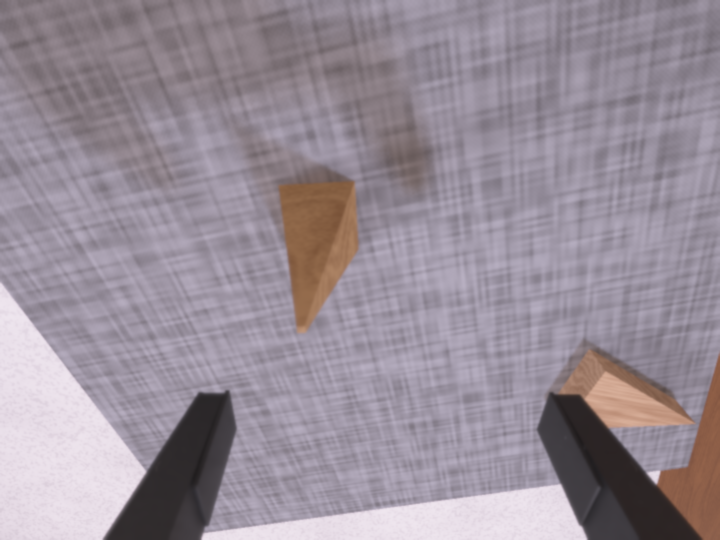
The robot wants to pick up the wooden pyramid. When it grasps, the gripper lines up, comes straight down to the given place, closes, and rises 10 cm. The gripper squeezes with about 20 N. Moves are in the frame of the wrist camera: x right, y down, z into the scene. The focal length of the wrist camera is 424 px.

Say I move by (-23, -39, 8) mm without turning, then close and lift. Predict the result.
It's held firmly, and lifts cleanly.

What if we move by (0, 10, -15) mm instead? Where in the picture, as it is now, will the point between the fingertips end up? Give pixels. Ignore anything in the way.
(393, 478)

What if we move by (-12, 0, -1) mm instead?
(342, 411)
